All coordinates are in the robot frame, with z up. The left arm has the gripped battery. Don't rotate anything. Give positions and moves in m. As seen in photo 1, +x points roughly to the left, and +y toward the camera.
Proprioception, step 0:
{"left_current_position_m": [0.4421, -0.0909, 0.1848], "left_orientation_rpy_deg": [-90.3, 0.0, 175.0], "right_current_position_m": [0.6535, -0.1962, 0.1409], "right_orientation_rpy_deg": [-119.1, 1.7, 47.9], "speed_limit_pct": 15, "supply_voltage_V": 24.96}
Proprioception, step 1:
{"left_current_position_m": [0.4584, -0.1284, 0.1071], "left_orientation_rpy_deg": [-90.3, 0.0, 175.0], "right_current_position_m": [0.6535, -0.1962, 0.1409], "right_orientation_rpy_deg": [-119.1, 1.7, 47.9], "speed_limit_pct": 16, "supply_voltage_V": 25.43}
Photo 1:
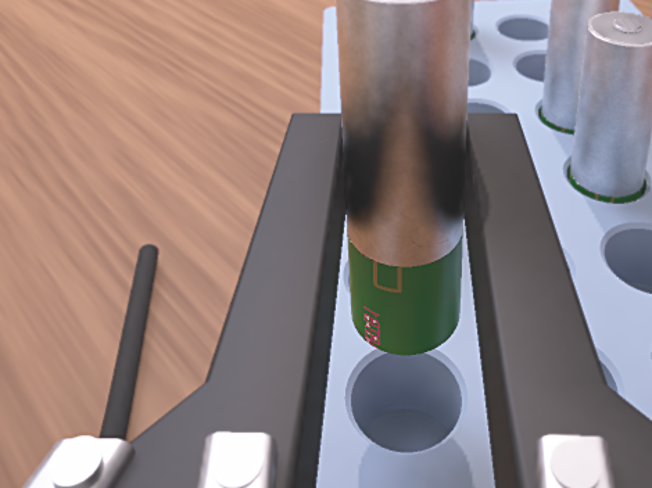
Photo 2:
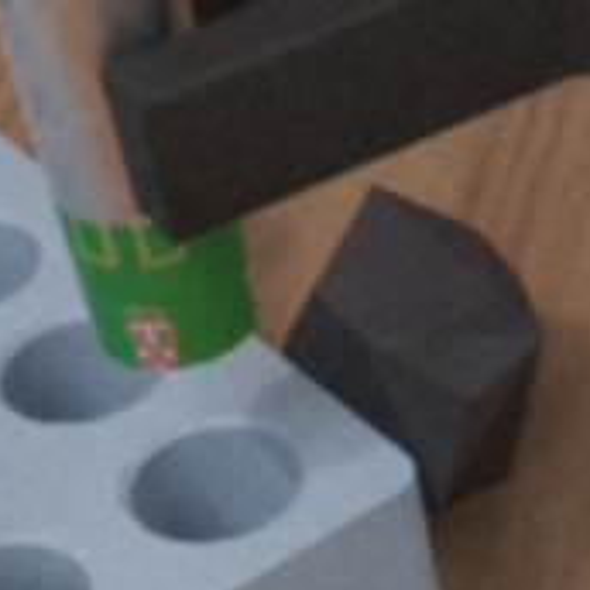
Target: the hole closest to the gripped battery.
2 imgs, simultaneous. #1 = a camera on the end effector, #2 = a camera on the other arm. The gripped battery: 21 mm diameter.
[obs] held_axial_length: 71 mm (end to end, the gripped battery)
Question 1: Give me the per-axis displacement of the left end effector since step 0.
[0.0163, -0.0375, -0.0777]
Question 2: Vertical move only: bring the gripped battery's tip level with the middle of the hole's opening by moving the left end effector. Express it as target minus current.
[0.0000, 0.0000, -0.0250]
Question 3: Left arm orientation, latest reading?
[-90.3, 0.0, 175.0]
